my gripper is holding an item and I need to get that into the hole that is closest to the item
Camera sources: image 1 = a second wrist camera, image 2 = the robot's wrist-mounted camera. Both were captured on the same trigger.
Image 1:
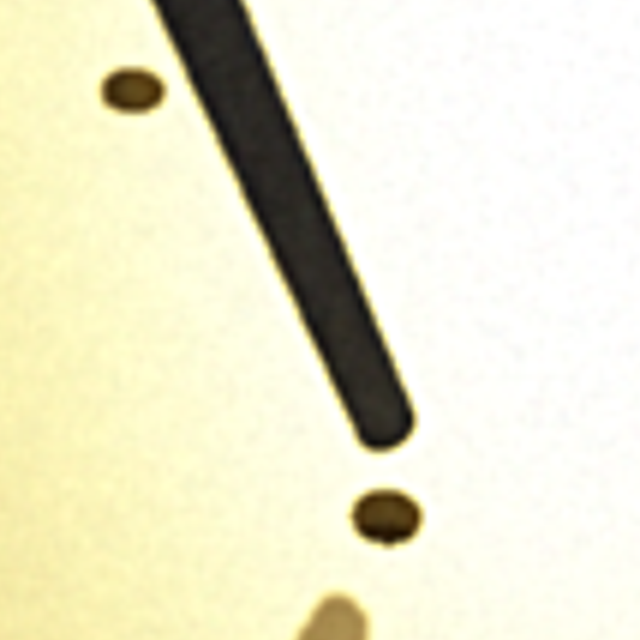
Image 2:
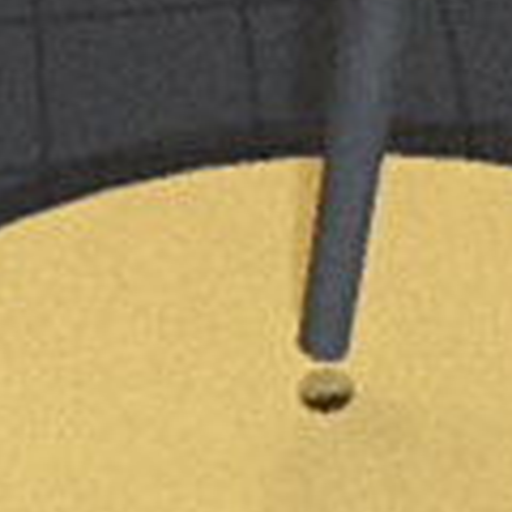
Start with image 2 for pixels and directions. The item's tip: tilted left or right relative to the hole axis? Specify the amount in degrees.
Left, 18 degrees
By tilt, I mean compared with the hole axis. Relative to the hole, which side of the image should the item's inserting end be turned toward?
Right
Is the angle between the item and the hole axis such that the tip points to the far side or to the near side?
Near side
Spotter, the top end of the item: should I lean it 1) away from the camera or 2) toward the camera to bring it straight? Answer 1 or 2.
2
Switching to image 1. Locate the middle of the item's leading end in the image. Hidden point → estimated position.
(388, 429)
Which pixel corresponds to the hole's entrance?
(387, 516)
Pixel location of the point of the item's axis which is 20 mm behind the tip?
(296, 223)
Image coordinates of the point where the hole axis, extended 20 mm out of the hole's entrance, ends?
(398, 306)
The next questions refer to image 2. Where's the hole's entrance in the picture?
(326, 390)
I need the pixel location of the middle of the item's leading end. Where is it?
(322, 349)
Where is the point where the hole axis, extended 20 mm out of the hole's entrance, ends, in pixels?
(292, 242)
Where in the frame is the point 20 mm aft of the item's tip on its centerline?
(352, 163)
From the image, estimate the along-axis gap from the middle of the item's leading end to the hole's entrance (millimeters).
7 mm
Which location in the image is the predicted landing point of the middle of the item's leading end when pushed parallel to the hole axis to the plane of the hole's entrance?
(333, 399)
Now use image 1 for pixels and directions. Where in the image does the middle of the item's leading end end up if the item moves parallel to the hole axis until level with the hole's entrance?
(384, 501)
